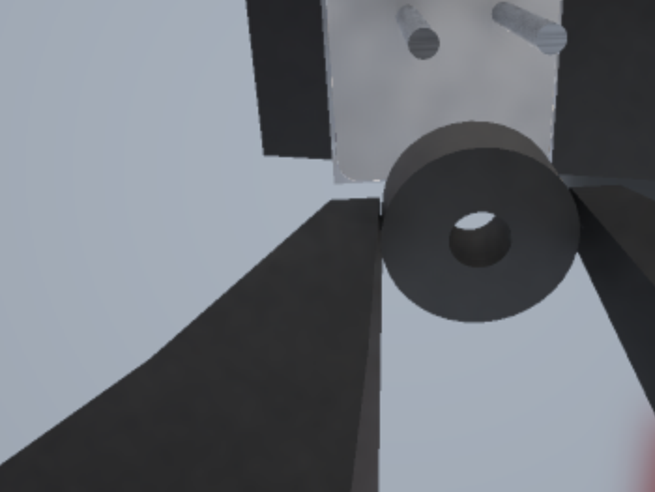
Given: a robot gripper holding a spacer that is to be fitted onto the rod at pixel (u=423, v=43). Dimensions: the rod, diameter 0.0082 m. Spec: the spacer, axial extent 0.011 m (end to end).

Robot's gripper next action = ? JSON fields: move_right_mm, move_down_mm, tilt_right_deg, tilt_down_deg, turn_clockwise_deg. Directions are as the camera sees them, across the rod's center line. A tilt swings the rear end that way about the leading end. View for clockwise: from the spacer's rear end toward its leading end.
{"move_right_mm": -0.3, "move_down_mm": -12.9, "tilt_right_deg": 3, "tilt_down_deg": -1, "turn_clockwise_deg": 0}
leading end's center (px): [470, 204]
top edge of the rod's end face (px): [424, 27]
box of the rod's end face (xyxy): [408, 27, 439, 59]
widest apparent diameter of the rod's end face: 32 px
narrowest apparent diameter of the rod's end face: 31 px
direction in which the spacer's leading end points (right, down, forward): [-0.01, -0.38, 0.92]
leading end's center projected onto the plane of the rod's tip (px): [424, 92]
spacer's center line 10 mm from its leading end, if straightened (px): [482, 234]
